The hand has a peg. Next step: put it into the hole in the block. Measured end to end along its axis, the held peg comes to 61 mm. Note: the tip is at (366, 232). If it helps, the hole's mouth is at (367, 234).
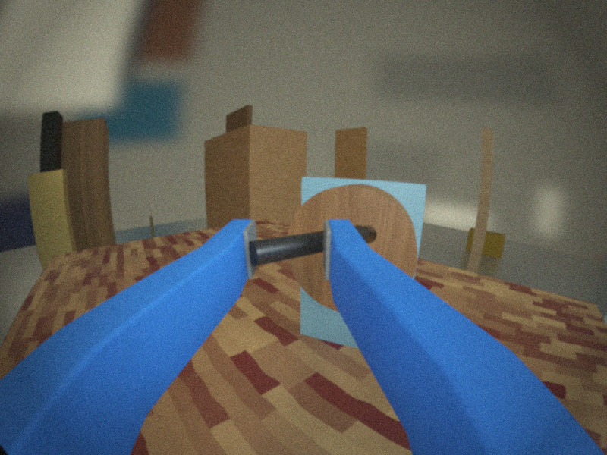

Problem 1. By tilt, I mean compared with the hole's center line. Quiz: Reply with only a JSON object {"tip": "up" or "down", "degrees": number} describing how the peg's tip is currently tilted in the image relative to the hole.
{"tip": "down", "degrees": 2}
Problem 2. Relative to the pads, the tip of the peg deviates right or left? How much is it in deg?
53° right
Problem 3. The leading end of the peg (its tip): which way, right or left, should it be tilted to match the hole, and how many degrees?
Left, 30°
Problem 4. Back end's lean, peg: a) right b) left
b
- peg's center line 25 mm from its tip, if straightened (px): (356, 247)
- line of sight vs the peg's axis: 40°
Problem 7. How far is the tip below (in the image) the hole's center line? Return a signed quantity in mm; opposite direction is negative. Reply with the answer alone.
-2
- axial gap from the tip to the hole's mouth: 3 mm
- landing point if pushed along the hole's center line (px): (367, 231)
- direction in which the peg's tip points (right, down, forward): [0.80, -0.09, 0.59]
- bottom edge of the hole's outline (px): (367, 243)
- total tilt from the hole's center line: 30°
